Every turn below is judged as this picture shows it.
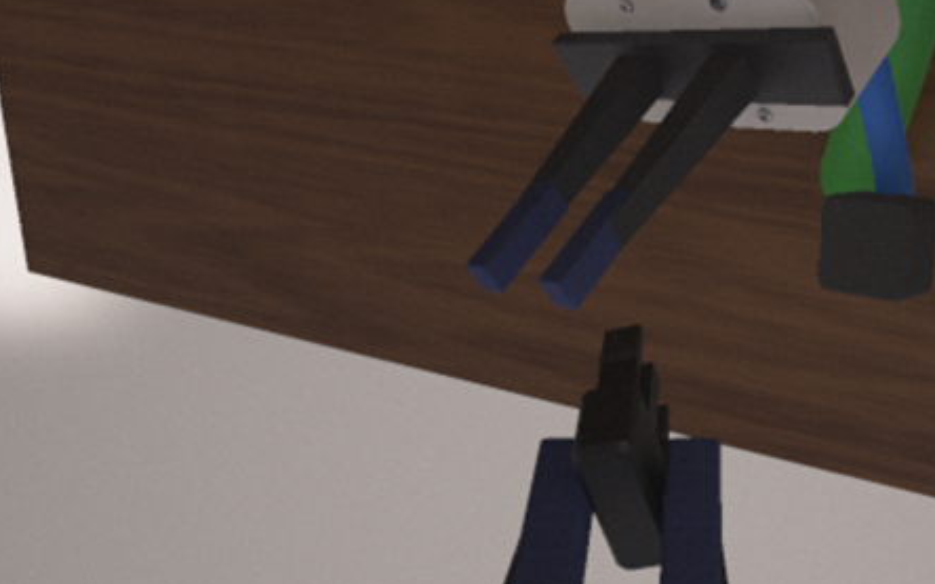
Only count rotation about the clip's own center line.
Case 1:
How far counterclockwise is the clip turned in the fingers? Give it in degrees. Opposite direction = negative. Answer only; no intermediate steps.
13.6
